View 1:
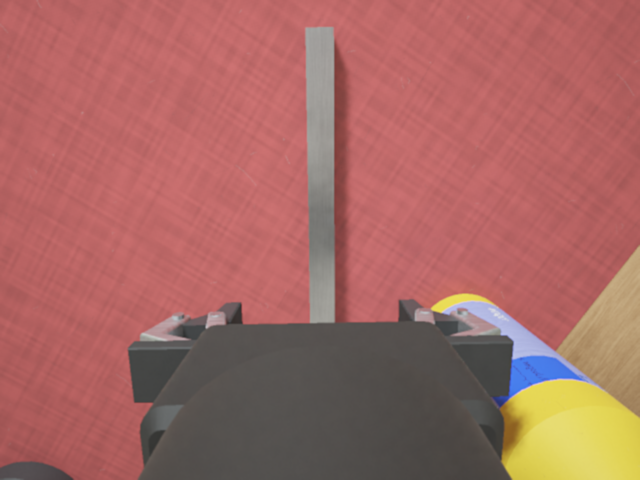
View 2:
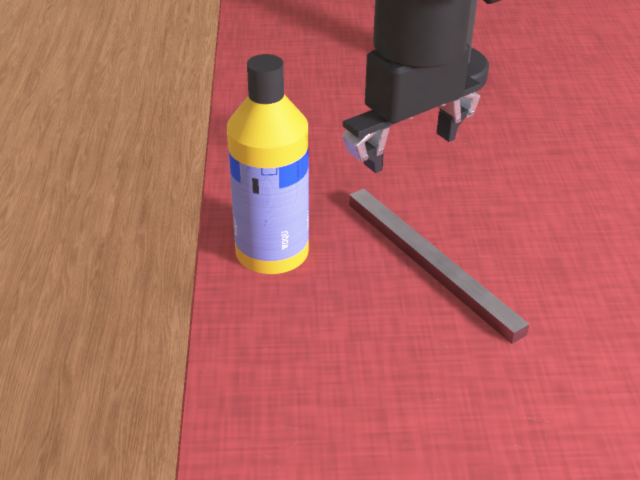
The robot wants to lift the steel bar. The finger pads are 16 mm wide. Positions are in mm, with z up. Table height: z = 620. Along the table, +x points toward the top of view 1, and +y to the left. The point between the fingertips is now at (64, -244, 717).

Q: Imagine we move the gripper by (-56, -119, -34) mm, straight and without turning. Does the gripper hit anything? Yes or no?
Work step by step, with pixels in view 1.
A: Path of the gripper's tip: (320, 317) to (525, 384)
Height above the table: 97 mm to 63 mm
After 37 mm, the body of the gripper hits the bottle at (571, 410).
Answer: Yes

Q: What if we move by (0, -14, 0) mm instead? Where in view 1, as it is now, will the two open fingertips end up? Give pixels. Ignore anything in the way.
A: (273, 318) and (428, 315)

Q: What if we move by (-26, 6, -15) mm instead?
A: (237, 355) and (377, 352)

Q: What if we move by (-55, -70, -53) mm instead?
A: (373, 368) and (488, 366)

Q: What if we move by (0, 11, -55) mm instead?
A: (242, 283) and (361, 281)
